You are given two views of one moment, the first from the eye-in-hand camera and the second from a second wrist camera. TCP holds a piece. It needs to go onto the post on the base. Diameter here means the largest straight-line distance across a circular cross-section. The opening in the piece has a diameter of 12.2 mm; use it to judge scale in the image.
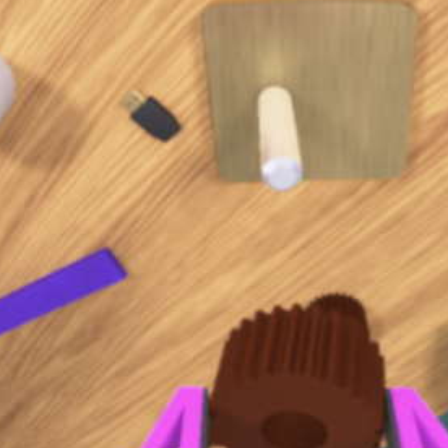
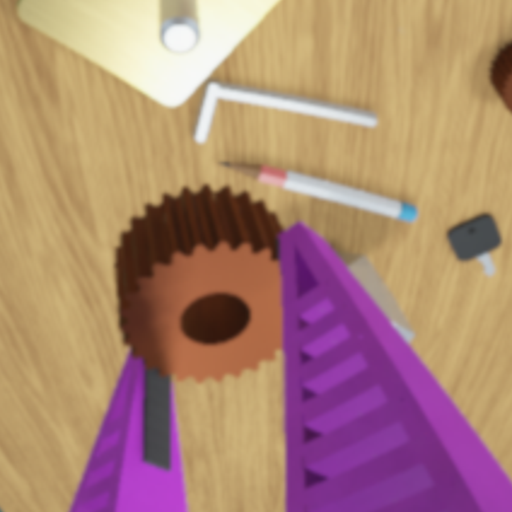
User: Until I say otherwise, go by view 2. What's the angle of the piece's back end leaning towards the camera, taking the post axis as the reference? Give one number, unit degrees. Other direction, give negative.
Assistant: 7
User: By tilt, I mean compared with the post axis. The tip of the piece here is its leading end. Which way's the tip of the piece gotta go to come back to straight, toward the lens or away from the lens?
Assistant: Toward
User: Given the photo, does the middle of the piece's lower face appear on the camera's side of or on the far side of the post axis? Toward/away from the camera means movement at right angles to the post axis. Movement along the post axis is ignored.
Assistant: Far side
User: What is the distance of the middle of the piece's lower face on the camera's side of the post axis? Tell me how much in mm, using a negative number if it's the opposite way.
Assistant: -3.0
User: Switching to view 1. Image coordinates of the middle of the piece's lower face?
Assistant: (303, 366)
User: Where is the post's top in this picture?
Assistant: (282, 177)
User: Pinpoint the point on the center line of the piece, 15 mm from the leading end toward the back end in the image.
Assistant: (295, 424)
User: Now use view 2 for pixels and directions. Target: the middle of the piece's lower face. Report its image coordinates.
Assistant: (201, 256)
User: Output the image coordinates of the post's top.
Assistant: (179, 38)
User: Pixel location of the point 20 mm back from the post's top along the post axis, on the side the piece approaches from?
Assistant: (181, 74)
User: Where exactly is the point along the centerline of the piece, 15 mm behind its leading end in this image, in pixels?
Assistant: (213, 312)
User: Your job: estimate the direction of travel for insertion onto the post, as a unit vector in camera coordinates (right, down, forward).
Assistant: [0.00, -0.79, 0.61]
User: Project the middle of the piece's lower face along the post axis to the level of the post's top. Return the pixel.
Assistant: (189, 47)
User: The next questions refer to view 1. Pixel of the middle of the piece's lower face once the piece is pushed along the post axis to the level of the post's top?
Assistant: (284, 166)
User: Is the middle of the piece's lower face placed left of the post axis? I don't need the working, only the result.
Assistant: No
